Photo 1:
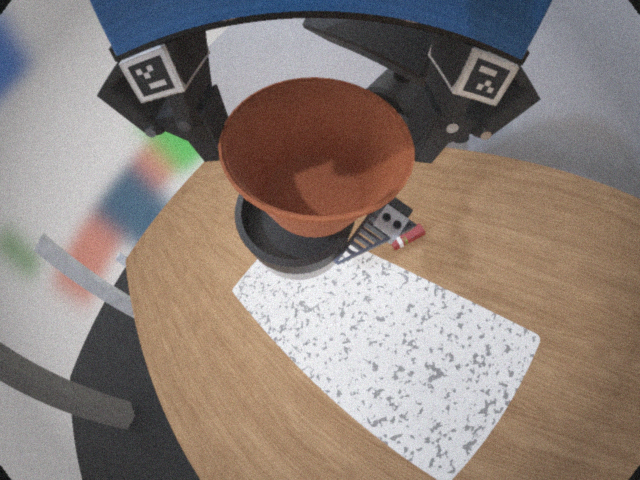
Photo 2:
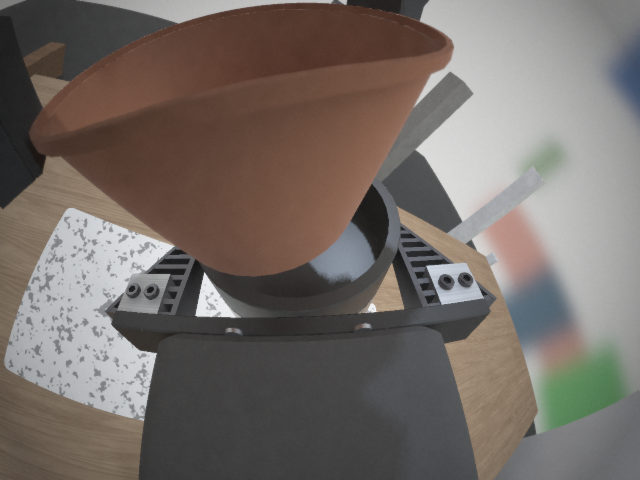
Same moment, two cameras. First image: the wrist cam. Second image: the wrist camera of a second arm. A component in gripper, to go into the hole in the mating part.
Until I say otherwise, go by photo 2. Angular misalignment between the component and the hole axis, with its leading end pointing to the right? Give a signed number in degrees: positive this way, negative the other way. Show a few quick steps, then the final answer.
Leading end at (262, 193)
30 mm back along its center line: (242, 96)
If it were straight, that would be at (247, 94)
The difference has a component of 4.8 px to the left
At about 4.64 px/mm, that's 4.8 / 4.64 = 1.0 mm
Its back end leans asin(1.0 / 30) = 2° that way, so its leading end points to the right
So: 2
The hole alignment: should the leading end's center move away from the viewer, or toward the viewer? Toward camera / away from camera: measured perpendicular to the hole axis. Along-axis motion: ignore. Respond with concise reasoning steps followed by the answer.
Photo 2: leading end at (262, 193), hole at (295, 210)
Photo 1: leading end at (313, 191), hole at (294, 205)
Let g be the gap along the axis, d the offset away from photo 2's camera, and s the offset to the right in photo 2
s ≈ -9.8 mm
In photo 2 it looks 5.5 mm out along the axis: 0.68 g + 0.73 d + 0.06 s = 5.5
In photo 1 it looks 5.7 mm out along the axis: 0.46 g - 0.65 d + 0.6 s = 5.7
Solving: g = 16.0 mm, d = -6.5 mm
So: Away
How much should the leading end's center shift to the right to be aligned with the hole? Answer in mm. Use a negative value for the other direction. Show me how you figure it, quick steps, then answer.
Leading end at (262, 193), hole at (295, 210)
Gap along the axis ≈ 16.0 mm
Pushed straight in, it lands at (268, 228)
Its miss has a component of 28.9 px to the left
Scale that way ≈ 2.93 px/mm
Offset = 28.9 / 2.93 = 9.9 mm
So: 9.9
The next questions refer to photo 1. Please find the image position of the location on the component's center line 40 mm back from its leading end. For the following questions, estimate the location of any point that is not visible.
(317, 141)
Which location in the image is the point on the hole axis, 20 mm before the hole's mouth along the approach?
(291, 188)
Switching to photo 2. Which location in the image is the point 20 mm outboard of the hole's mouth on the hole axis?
(293, 164)
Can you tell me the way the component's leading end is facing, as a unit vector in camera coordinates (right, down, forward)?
[0.00, 0.56, 0.83]
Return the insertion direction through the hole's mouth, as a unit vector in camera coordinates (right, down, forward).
[-0.03, 0.59, 0.81]
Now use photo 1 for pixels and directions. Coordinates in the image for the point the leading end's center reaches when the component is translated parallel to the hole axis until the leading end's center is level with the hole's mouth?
(313, 205)
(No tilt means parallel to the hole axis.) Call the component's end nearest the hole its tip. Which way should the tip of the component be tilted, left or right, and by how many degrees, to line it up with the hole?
Right, 3 degrees
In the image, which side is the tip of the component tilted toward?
Left
